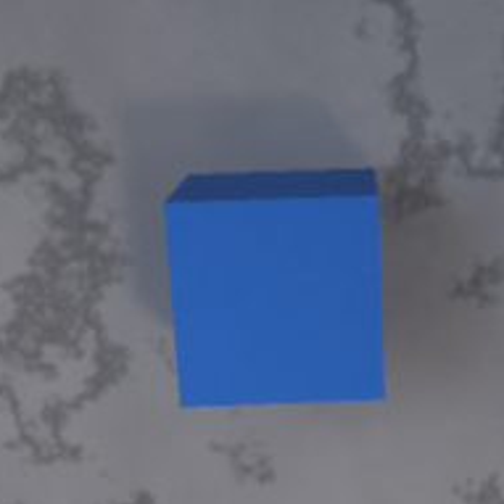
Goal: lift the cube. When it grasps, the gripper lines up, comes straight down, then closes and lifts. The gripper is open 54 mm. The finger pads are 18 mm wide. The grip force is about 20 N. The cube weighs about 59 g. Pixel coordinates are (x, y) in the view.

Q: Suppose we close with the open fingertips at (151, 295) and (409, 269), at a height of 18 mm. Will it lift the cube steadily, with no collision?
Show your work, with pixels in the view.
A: Way in: clear.
The fingers overlap it by 22 mm from their tips.
Width at the pads: 40 mm
Once gripped, the pads press on it head-on.
Weight: about 59 g
Center of mass: (282, 281), 1 mm horizontally from the middle of where it's gripped
The pads can hold that.
Answer: Yes
